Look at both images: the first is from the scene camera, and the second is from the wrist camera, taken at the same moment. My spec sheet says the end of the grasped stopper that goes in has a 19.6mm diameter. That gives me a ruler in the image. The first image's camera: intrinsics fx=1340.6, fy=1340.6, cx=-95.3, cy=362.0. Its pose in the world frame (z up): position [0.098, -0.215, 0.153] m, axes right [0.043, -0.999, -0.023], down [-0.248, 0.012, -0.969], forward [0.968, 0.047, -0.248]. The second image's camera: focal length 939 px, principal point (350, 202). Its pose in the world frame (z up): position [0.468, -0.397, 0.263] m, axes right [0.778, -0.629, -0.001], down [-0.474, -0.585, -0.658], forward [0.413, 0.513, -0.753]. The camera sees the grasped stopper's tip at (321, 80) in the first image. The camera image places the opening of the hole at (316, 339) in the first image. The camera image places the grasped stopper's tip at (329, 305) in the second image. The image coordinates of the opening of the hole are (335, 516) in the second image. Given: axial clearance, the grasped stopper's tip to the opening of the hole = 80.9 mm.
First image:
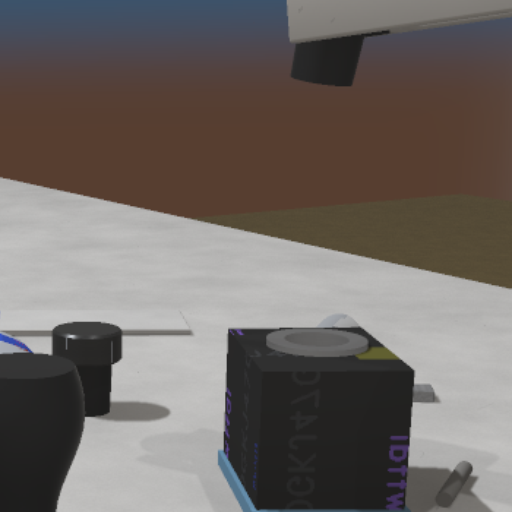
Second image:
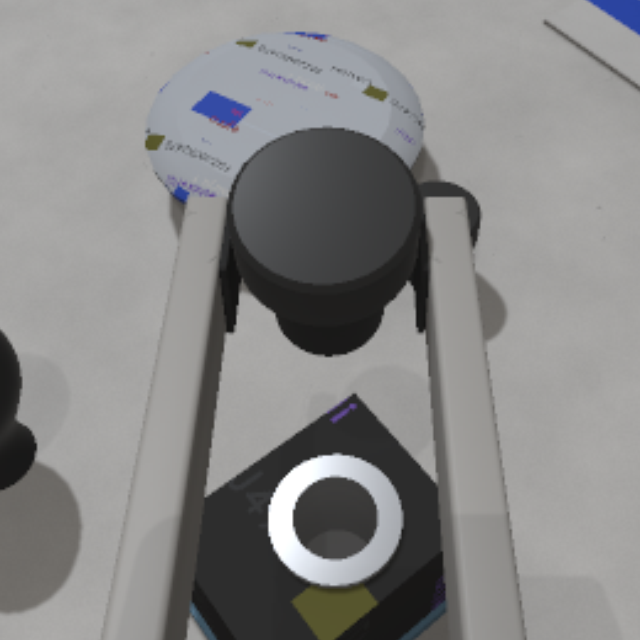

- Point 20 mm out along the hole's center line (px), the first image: (320, 277)
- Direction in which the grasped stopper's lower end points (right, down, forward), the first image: [-0.10, 0.93, 0.35]
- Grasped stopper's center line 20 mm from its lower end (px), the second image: (326, 248)
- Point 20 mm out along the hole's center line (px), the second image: (334, 479)
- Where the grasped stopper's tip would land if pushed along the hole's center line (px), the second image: (335, 503)
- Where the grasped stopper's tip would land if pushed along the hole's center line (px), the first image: (307, 337)
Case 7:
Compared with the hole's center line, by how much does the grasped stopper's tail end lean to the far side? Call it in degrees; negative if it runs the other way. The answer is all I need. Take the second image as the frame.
-9.7
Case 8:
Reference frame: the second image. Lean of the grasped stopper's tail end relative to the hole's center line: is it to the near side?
Yes
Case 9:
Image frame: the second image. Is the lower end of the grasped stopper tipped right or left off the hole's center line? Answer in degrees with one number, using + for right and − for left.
0.5
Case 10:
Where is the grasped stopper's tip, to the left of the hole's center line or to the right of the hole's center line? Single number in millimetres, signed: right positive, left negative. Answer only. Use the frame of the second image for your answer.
0
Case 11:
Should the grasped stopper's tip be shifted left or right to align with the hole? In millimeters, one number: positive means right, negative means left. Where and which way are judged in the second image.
0
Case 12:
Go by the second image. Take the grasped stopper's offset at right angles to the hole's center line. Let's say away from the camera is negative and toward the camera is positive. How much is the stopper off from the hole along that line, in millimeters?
-3 mm
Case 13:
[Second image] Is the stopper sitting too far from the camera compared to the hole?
Yes
